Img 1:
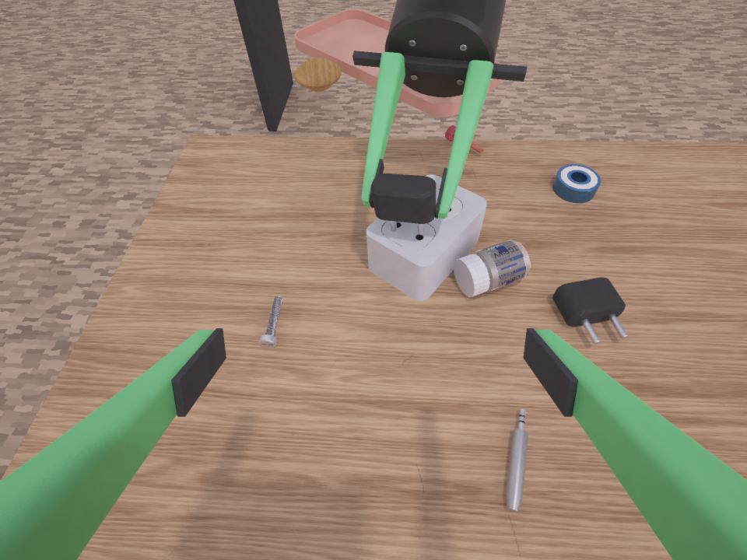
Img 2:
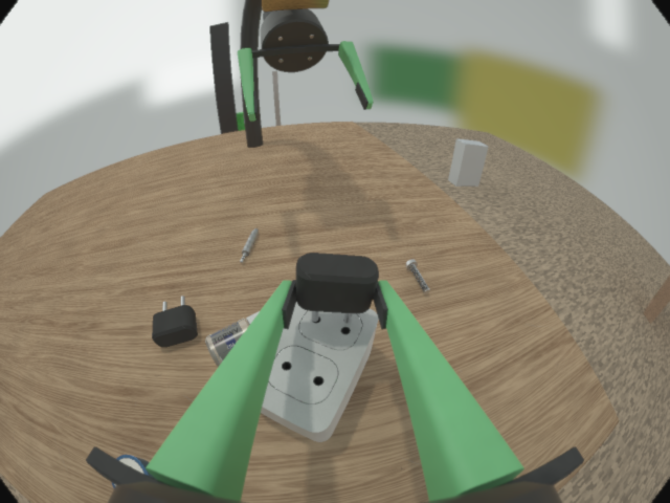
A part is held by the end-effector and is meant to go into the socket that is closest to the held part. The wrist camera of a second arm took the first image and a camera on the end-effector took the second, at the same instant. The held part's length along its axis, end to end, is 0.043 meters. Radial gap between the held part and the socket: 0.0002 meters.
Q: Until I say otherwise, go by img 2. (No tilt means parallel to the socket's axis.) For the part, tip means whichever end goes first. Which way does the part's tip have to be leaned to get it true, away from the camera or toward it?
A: Away
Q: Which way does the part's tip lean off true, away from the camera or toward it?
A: Toward
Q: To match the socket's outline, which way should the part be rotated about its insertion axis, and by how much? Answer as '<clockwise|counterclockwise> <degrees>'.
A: clockwise 25
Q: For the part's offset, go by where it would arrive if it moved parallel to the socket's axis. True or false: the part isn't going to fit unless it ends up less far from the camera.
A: True
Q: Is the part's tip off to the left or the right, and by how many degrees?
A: The left, 5°
